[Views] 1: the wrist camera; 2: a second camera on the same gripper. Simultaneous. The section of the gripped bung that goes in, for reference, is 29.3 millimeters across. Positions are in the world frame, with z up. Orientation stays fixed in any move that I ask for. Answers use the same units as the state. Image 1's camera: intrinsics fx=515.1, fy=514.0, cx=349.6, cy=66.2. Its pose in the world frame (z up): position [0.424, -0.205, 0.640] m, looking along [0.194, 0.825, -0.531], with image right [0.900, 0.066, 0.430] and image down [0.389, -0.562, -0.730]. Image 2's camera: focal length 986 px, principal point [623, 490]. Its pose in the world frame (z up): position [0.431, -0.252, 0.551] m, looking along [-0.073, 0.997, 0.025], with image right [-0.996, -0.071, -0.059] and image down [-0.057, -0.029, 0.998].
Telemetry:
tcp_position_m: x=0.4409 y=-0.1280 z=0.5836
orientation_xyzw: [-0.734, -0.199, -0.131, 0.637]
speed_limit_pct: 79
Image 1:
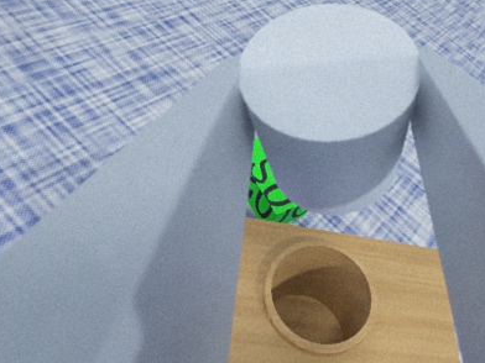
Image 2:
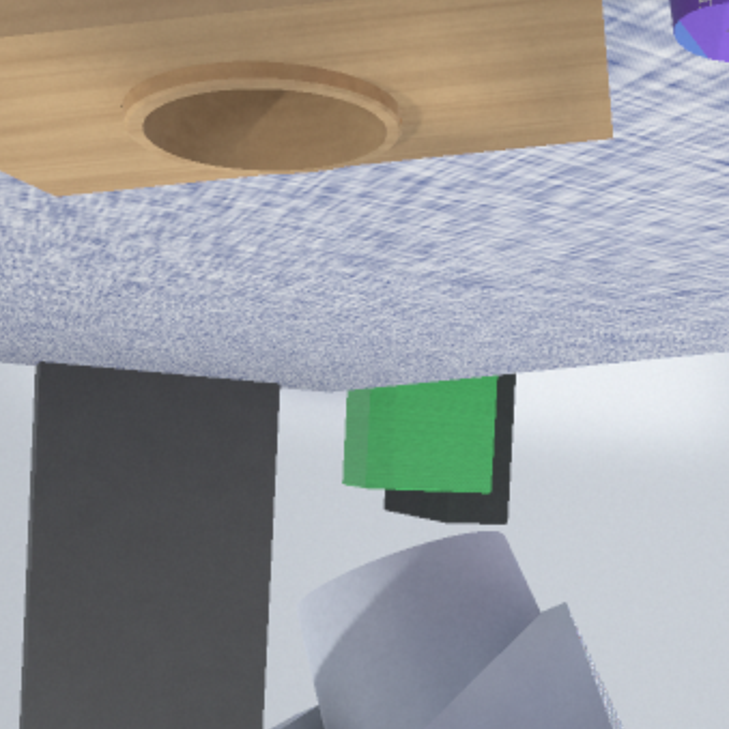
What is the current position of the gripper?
x=0.4409 y=-0.1280 z=0.5836
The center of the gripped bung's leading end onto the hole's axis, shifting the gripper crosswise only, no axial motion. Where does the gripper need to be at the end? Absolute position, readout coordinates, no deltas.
x=0.4527 y=-0.1235 z=0.5855
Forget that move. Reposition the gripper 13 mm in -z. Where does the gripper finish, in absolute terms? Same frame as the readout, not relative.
x=0.4409 y=-0.1280 z=0.5706
